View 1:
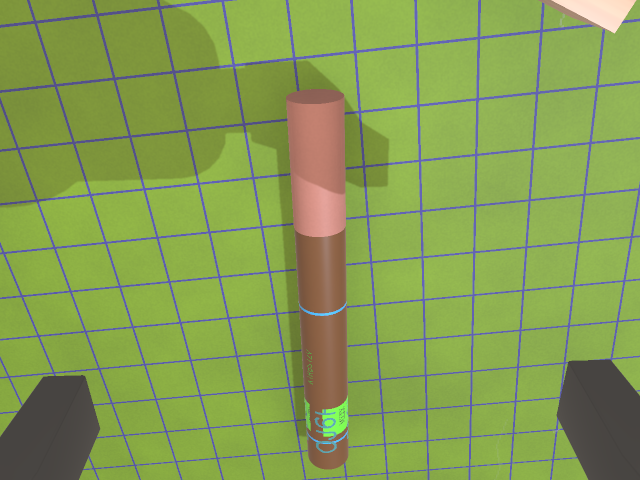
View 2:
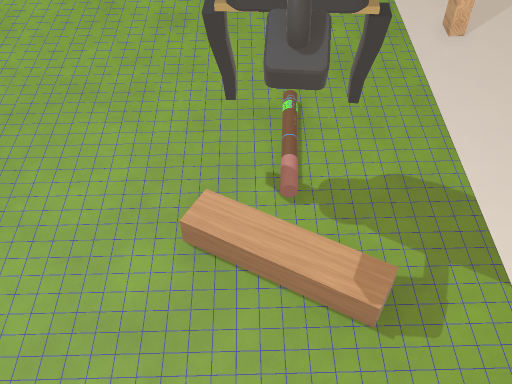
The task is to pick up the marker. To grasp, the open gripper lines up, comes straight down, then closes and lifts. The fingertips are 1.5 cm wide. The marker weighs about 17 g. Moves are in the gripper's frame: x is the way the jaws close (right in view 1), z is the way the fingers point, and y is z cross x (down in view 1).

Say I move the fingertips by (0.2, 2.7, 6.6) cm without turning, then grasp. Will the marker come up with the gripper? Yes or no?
No
